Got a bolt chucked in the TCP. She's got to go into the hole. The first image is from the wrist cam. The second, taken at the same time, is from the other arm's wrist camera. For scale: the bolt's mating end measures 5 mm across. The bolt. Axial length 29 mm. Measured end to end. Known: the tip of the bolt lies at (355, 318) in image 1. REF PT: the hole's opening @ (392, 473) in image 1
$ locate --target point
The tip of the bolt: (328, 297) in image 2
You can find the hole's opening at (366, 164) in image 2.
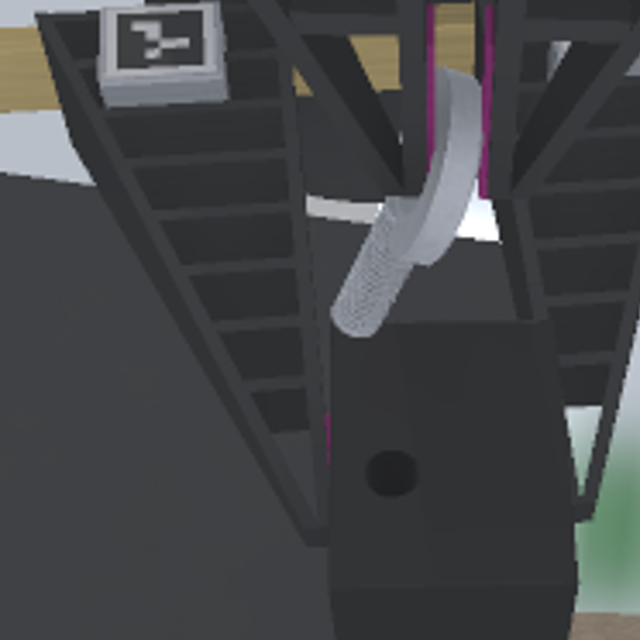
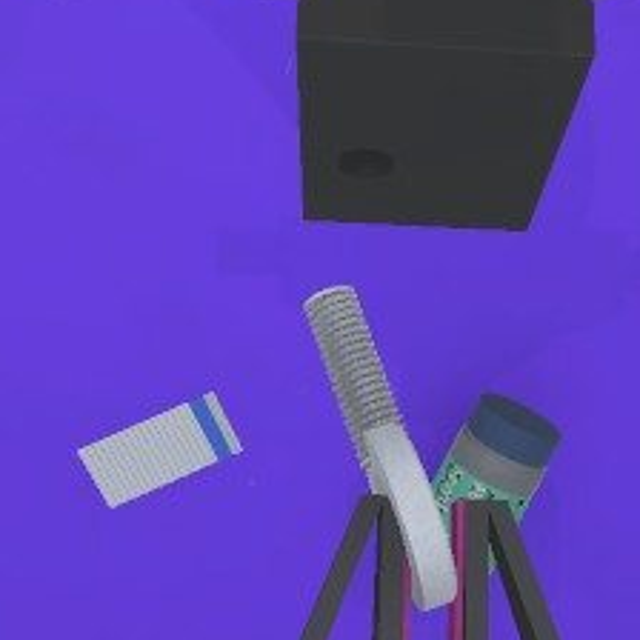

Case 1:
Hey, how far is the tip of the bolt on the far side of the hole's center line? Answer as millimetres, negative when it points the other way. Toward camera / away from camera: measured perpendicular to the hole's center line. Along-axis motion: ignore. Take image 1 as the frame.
6
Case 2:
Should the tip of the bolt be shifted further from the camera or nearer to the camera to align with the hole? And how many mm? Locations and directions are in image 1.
Nearer, 6 mm
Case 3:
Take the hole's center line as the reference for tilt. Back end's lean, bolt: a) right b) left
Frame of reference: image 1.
a
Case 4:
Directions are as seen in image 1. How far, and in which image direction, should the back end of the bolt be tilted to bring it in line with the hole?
21° to the left
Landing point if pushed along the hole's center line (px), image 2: (337, 129)
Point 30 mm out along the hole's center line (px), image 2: (355, 452)
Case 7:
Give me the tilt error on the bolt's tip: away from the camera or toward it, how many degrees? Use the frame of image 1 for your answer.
Away from the camera, 3°
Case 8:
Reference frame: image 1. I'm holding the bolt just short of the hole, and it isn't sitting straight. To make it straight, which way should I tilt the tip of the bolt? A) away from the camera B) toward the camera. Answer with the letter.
B
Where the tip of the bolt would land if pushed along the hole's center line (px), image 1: (363, 425)
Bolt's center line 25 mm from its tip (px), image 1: (451, 134)
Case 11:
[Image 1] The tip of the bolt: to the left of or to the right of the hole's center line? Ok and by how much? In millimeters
Left, 3 mm
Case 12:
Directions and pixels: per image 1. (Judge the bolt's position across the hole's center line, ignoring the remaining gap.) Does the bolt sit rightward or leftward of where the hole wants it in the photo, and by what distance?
Leftward, 3 mm
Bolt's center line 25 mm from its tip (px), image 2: (424, 560)
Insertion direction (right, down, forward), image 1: [-0.03, 0.48, 0.87]
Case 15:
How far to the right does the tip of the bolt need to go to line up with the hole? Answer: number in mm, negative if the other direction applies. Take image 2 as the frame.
3
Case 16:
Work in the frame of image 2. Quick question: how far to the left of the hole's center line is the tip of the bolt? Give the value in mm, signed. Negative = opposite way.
3
